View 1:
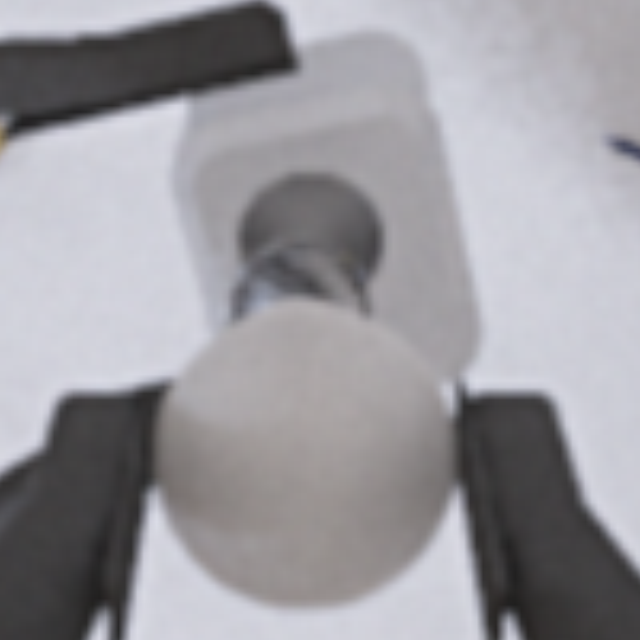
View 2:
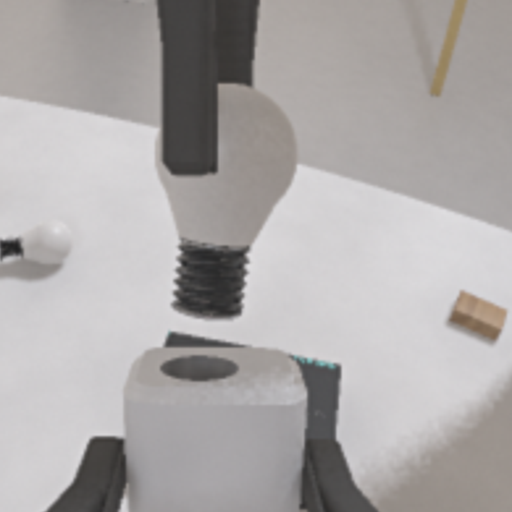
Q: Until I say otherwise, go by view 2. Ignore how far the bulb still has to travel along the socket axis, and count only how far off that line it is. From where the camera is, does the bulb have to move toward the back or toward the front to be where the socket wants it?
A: back

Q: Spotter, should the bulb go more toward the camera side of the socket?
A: No

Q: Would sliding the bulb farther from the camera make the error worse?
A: No

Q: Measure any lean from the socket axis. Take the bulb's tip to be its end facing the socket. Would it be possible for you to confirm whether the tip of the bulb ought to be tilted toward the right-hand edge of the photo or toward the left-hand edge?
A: It ought to be tilted toward the right-hand edge.

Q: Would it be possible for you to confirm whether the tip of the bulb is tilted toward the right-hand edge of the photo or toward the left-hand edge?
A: It is tilted toward the left-hand edge.

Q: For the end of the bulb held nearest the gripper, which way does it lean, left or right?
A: right

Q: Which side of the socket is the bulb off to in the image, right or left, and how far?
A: Right, 1.2 mm

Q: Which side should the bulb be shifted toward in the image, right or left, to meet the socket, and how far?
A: Left, 1.2 mm
